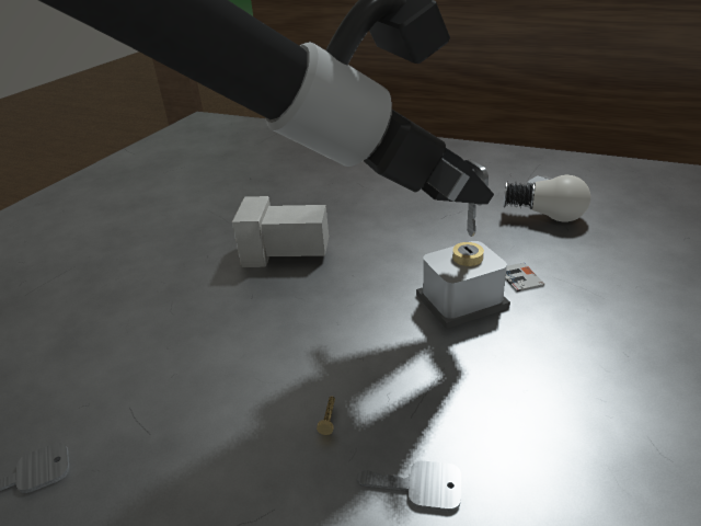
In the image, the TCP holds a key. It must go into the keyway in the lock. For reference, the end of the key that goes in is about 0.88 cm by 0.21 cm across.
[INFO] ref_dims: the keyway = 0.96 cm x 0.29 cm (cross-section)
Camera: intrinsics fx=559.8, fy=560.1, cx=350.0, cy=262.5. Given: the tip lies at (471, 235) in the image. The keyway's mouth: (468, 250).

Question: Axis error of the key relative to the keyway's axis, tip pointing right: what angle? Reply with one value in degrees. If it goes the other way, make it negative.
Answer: 0
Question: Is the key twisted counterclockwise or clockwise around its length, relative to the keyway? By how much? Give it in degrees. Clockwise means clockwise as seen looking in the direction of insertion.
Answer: Unclear from this view: somewhere between 25° clockwise and 14° counterclockwise. I'd look again from closer, or from another side.
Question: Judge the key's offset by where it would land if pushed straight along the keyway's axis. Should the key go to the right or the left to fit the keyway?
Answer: It should go to the left.
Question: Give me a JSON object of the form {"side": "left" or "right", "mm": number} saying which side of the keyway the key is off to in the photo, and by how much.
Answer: {"side": "right", "mm": 1.4}
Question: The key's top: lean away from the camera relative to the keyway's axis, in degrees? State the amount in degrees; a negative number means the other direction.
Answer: 0
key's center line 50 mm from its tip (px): (475, 170)
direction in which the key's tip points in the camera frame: [0.06, 0.83, 0.55]
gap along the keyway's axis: 11.3 mm
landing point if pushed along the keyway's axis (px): (470, 249)
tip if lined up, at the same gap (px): (469, 236)
